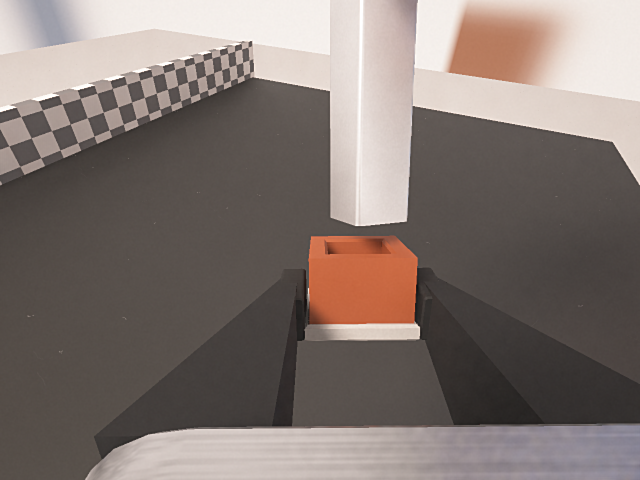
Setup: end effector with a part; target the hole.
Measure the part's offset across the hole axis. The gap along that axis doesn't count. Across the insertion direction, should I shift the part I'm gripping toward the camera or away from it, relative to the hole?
I should shift it toward the camera.

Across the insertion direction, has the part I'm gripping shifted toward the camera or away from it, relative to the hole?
It has shifted away from the camera.

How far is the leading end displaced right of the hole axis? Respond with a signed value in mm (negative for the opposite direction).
3.3

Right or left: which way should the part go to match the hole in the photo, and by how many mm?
Left, 3.3 mm

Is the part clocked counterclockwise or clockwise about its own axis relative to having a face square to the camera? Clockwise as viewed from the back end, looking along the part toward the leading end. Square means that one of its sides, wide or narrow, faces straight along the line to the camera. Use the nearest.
counterclockwise

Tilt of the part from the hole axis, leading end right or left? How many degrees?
0°

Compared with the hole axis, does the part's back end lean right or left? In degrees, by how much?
0°

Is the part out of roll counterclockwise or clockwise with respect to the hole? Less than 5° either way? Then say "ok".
counterclockwise

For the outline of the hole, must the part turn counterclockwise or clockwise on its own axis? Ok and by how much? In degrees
clockwise, 25°

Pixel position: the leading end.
[367, 219]

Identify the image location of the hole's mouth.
[357, 245]

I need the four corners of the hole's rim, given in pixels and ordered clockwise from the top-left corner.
[326, 239], [382, 239], [393, 252], [328, 253]

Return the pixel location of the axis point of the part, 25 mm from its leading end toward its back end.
[369, 144]

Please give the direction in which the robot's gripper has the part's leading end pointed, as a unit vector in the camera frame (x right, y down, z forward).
[0.01, 0.97, 0.23]

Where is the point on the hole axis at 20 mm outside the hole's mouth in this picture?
[358, 186]

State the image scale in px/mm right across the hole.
2.9

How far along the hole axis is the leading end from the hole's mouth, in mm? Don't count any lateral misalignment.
8.5 mm

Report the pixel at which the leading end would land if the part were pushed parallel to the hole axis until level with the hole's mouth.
[366, 242]
